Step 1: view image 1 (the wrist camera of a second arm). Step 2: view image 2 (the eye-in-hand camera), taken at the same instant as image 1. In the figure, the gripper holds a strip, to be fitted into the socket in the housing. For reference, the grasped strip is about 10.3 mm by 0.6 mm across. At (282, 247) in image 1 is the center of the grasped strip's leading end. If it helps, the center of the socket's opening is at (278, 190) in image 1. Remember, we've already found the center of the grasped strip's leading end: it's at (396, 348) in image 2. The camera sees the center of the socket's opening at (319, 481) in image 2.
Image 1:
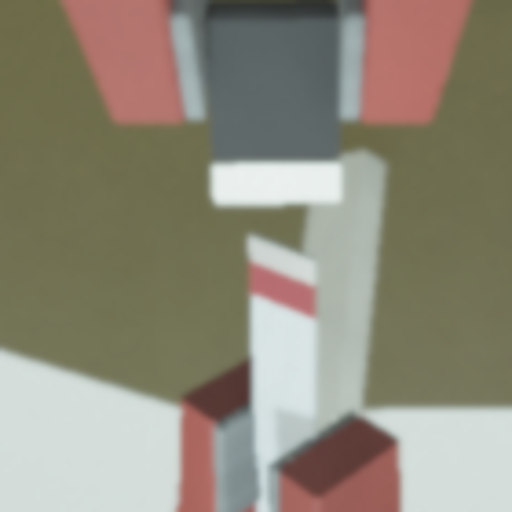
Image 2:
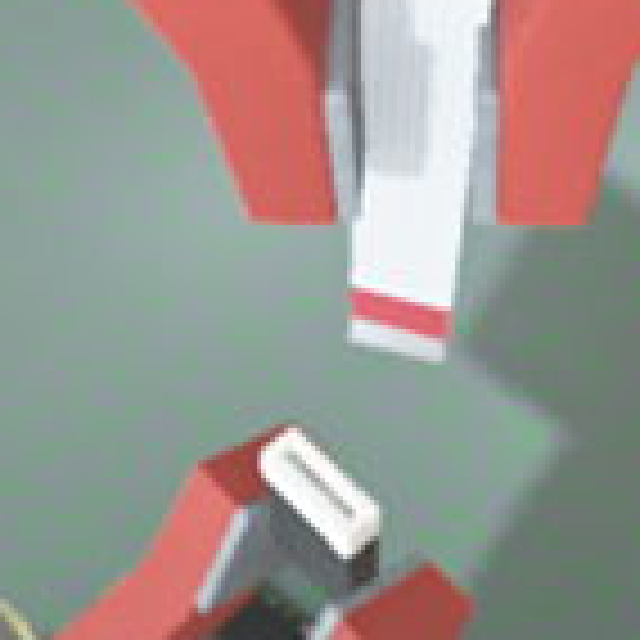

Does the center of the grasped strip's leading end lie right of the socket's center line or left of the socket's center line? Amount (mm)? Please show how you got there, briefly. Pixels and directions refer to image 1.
Tip at (282, 247), socket at (278, 190)
Gap along the axis ≈ 16.2 mm
Pushed straight in, it lands at (278, 141)
Its miss has a component of 2.0 px right
Scale that way ≈ 8.24 px/mm
Offset = 2.0 / 8.24 = 0.2 mm
=> right, 0.2 mm
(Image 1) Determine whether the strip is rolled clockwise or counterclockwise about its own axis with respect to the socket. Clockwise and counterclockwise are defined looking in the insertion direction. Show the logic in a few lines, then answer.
Across its tip, its midline runs from (250, 234) to (315, 259)
Matched to the socket, that would run from (243, 246) to (321, 247)
So it's rolled about 31° counterclockwise
=> counterclockwise
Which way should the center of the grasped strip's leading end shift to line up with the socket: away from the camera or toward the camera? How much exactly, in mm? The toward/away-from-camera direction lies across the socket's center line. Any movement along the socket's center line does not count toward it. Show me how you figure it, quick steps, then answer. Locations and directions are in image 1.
Image 1: tip at (282, 247), socket at (278, 190)
Image 2: tip at (396, 348), socket at (319, 481)
Let g be the gap along the axis, d the offset away from image 1's camera, and s the offset to the right in image 1
s ≈ 0.2 mm
In image 1 it looks 7.4 mm out along the axis: 0.84 g - 0.55 d = 7.4
In image 2 it looks 9.1 mm across the axis (right is positive): 0.82 d - 0.57 s = 9.1
Solving: g = 16.2 mm, d = 11.2 mm
=> toward, 11.2 mm
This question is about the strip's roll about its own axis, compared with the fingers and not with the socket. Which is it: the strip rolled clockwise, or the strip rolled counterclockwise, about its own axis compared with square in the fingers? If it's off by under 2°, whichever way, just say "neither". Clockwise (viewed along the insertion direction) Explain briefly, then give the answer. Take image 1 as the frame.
Across its tip, its midline runs from (250, 234) to (315, 259)
Square in the fingers, that would run from (256, 230) to (309, 264)
So it's rolled about 14° clockwise
=> clockwise
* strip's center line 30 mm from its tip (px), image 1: (284, 414)
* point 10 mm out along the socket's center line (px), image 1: (281, 260)
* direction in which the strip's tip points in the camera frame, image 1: [0.00, -0.88, -0.47]
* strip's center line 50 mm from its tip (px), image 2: (423, 11)
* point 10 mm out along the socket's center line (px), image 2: (317, 438)
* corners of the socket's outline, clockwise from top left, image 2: (282, 453), (292, 444), (358, 510), (348, 519)
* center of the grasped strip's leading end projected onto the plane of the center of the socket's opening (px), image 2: (394, 423)
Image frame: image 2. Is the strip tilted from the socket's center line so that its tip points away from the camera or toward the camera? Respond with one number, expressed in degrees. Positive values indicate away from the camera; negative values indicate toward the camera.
0
